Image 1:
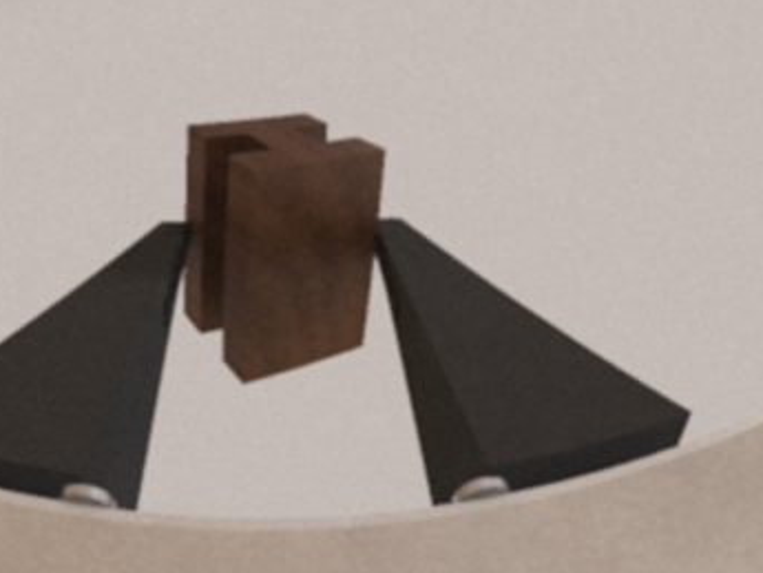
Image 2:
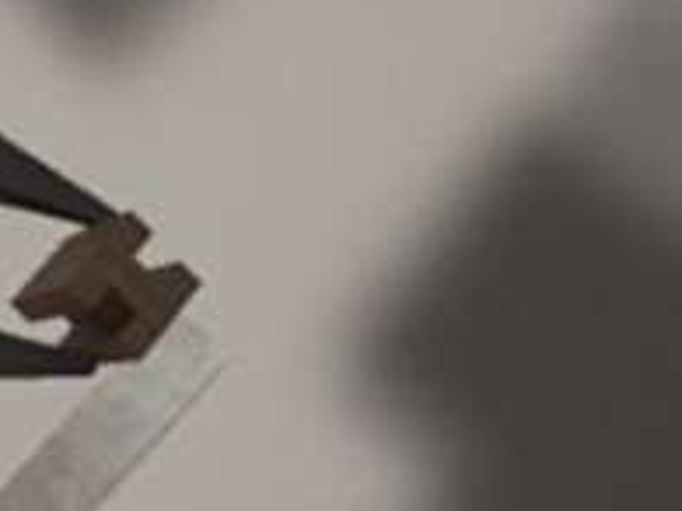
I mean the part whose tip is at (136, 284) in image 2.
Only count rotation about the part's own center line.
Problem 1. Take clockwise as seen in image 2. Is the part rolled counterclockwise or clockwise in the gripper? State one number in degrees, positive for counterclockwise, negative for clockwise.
-30
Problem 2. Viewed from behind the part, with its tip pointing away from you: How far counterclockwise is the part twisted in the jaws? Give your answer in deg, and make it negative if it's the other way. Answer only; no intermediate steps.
30
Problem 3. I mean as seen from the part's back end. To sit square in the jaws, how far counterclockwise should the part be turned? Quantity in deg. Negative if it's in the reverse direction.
-30
